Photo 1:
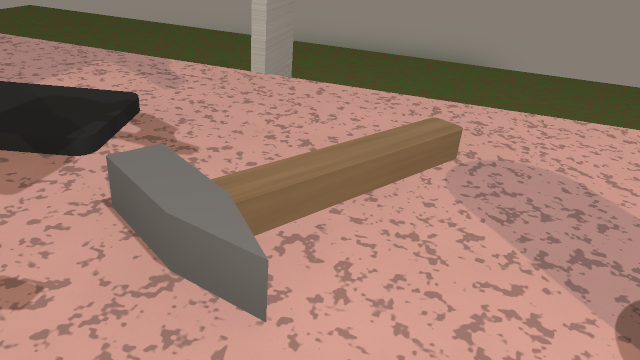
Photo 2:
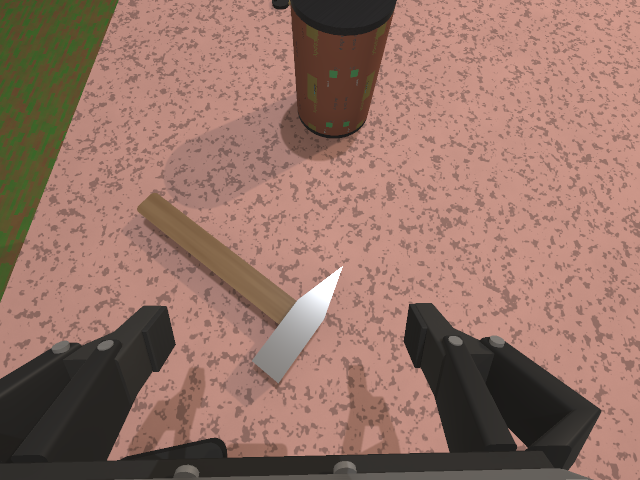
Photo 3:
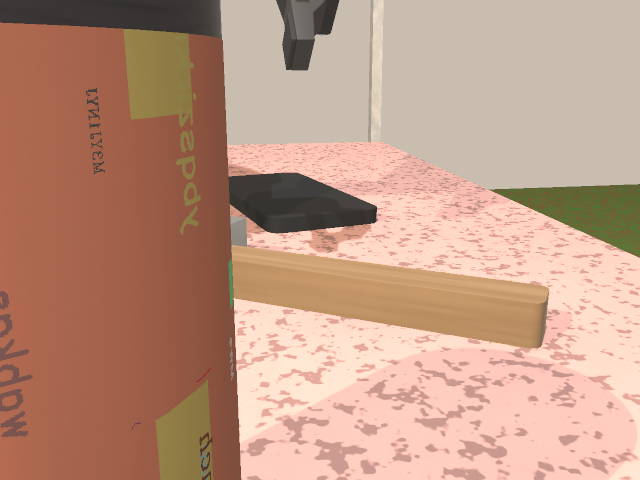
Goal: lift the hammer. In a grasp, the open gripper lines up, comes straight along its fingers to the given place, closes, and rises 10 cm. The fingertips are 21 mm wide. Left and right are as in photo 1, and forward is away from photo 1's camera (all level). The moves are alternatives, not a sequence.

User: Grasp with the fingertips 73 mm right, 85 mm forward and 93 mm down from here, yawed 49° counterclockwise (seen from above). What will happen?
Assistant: It swings in the fingers, since they grip too far from its center of mass.

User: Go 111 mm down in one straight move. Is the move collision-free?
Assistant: No.

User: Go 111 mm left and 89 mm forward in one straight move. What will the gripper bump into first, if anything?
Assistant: Nothing

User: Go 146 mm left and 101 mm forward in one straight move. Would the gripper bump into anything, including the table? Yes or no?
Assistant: No

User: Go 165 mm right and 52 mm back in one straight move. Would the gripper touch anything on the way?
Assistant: No.
